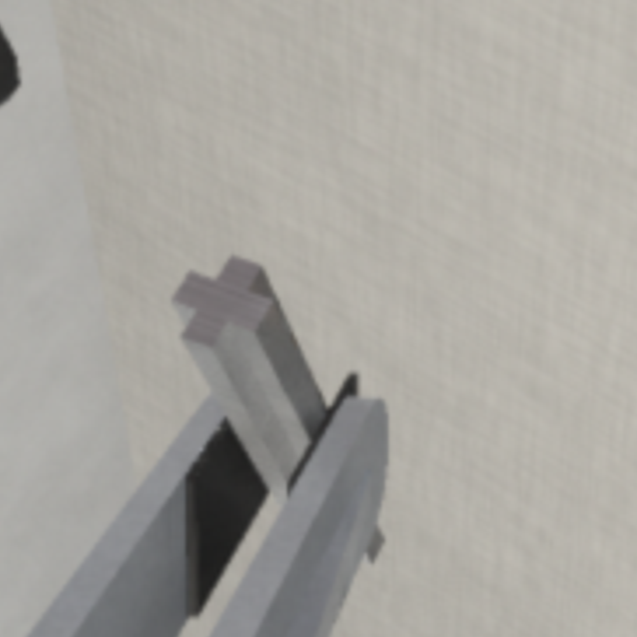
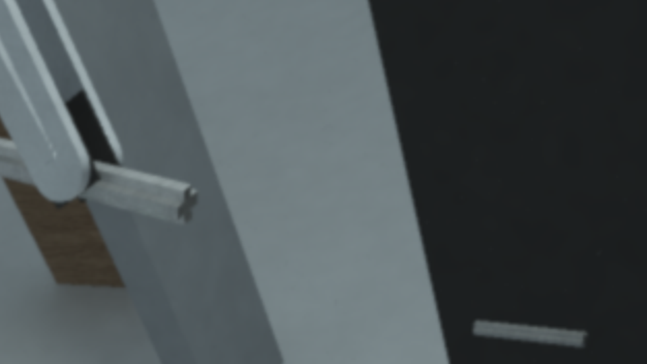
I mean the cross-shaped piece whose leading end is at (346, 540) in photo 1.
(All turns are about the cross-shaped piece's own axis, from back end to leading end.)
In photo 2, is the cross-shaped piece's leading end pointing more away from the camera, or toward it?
Toward

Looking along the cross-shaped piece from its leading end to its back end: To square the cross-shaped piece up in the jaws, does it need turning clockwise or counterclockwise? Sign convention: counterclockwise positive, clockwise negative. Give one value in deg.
-17

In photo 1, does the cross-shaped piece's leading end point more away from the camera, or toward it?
Away
